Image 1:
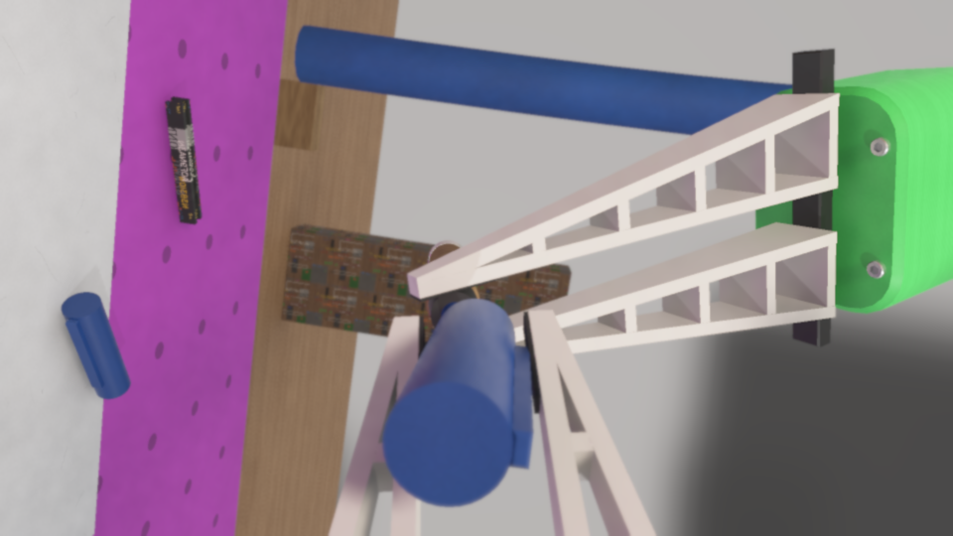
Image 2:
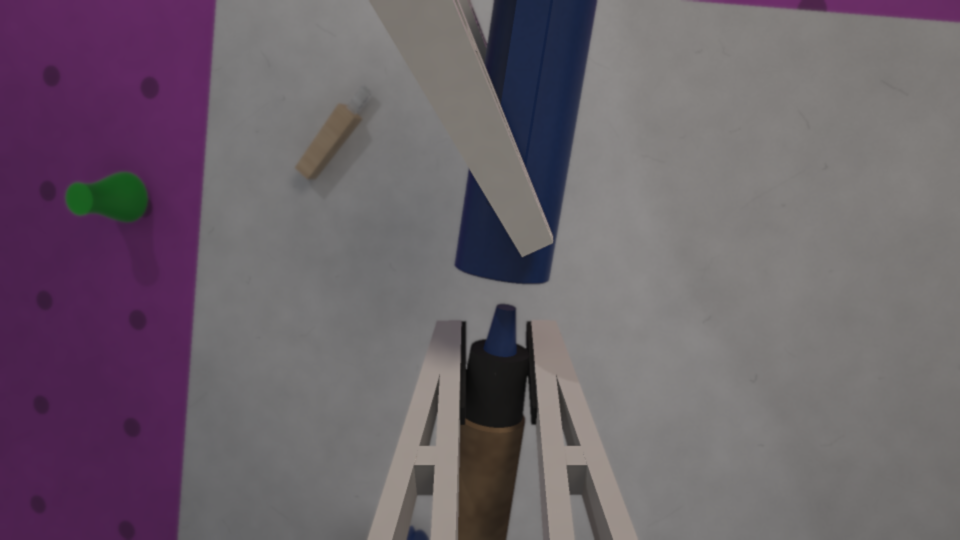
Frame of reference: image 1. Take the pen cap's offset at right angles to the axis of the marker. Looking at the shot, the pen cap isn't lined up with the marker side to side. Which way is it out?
Right

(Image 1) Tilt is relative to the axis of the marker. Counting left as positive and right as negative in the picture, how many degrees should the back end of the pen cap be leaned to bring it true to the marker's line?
-6.5°

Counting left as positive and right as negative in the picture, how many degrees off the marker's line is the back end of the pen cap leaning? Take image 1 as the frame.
6.5°

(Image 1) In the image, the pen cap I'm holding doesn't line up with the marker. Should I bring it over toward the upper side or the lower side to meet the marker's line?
upper
